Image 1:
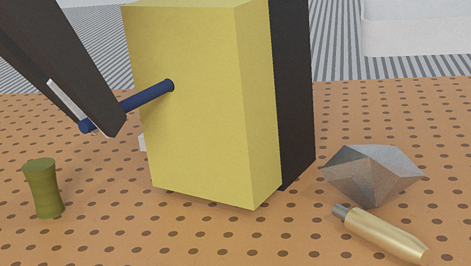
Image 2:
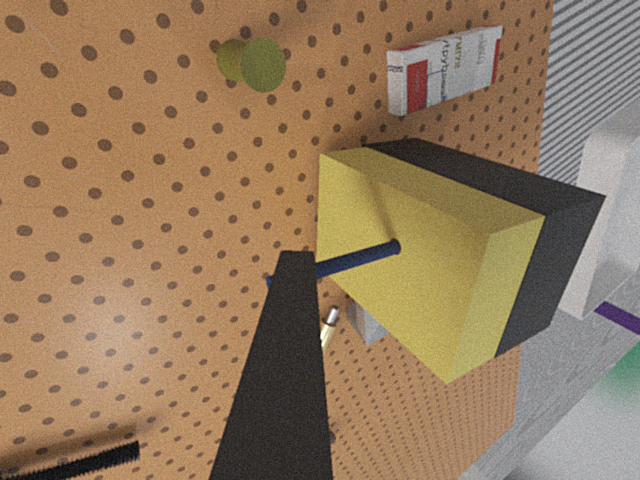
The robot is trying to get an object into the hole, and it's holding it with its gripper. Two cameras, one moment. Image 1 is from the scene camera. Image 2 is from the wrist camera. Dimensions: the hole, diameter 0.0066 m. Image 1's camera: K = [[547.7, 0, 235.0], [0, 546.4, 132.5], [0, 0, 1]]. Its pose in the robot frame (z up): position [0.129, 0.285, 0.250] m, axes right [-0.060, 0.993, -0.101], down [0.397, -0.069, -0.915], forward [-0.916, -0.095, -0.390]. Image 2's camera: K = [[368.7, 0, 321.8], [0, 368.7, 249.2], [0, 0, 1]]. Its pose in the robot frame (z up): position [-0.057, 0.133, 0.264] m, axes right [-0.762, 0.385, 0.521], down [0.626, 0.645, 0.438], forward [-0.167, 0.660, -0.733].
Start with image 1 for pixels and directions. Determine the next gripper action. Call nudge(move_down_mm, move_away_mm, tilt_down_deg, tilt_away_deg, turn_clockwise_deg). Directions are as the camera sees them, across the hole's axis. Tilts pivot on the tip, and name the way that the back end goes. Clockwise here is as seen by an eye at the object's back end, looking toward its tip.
nudge(0.3, 0.2, 0, 0, 0)
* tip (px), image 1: [168, 84]
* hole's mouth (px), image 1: [168, 85]
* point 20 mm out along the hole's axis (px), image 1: [138, 100]
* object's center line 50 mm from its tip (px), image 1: [85, 126]
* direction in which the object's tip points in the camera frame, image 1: [0.54, -0.38, 0.75]
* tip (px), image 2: [395, 247]
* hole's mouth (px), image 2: [395, 246]
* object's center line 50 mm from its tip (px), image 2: [272, 284]
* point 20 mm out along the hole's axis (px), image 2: [351, 259]
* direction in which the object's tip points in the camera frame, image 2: [0.85, -0.23, 0.47]
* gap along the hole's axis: 0 mm
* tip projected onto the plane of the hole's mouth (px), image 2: [395, 246]
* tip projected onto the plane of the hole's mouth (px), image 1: [168, 84]
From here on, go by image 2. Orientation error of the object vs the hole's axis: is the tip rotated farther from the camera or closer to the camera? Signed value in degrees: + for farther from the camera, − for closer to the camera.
0
